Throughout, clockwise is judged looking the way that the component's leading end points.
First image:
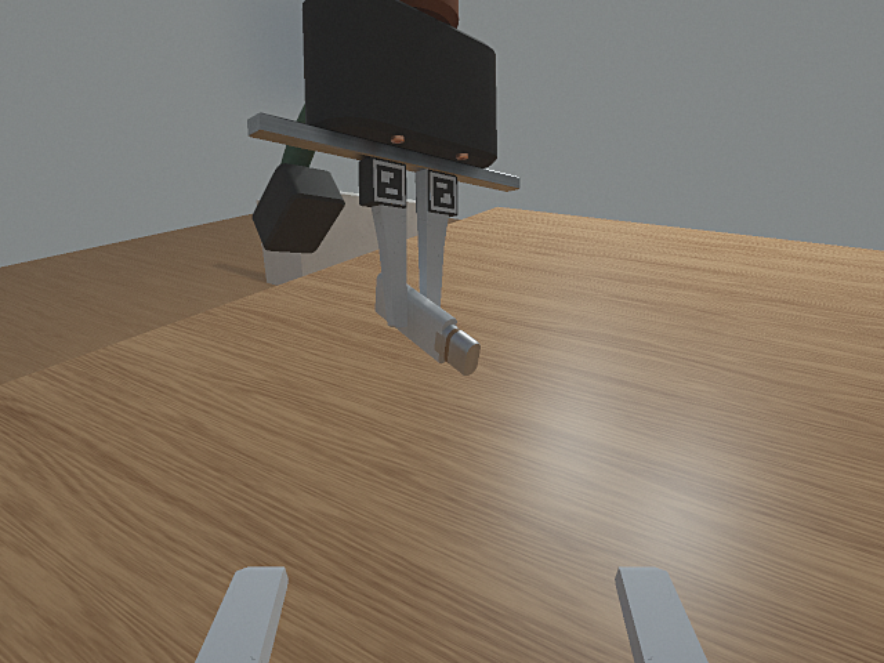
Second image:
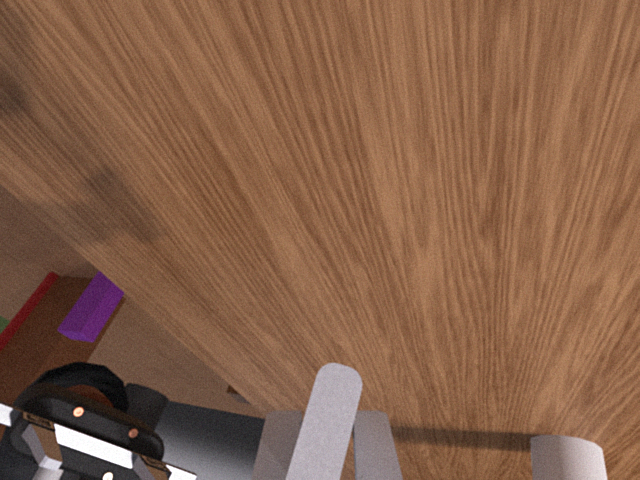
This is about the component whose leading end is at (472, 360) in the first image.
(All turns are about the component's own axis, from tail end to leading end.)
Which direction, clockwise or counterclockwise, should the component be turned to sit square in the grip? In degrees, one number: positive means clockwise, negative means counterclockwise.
-16.8

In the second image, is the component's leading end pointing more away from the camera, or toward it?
Away
